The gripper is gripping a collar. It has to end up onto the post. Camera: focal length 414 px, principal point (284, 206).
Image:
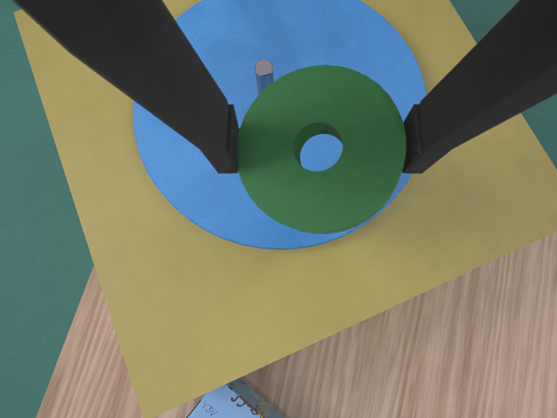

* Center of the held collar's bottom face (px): (322, 156)
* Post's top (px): (263, 67)
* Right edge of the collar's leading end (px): (403, 154)
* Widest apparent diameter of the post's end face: 16 px
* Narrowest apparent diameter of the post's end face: 14 px
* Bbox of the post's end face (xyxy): [255, 60, 272, 74]
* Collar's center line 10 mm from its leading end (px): (318, 147)
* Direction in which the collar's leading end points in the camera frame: [0.22, 0.12, 0.97]
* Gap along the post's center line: 8 mm
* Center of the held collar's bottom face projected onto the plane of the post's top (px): (320, 165)

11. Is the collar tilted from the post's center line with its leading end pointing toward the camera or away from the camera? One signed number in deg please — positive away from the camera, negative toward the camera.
8

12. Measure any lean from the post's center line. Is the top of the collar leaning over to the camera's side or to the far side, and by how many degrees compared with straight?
To the camera's side, 8 degrees.

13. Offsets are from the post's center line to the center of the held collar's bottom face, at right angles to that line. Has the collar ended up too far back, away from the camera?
No

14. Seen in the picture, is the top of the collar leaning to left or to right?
left

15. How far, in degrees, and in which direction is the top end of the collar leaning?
12° to the left
